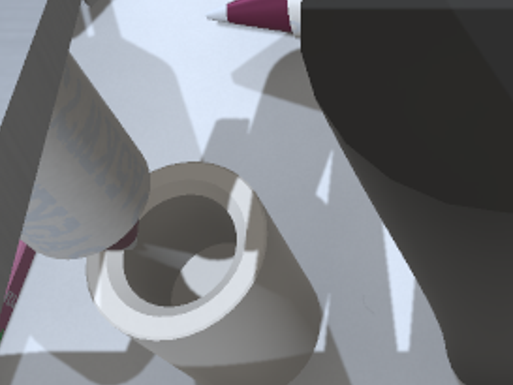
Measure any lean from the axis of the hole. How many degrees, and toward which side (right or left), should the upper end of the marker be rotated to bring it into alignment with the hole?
2° to the left
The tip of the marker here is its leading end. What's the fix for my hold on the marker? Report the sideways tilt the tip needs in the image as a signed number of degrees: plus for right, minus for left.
2°
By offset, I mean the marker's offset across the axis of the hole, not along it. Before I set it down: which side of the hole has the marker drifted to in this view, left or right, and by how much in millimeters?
Left, 4 millimeters
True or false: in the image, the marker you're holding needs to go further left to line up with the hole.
False
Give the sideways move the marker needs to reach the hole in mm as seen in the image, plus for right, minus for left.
+4 mm
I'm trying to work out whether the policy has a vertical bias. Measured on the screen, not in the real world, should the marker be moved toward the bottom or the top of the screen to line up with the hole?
Top
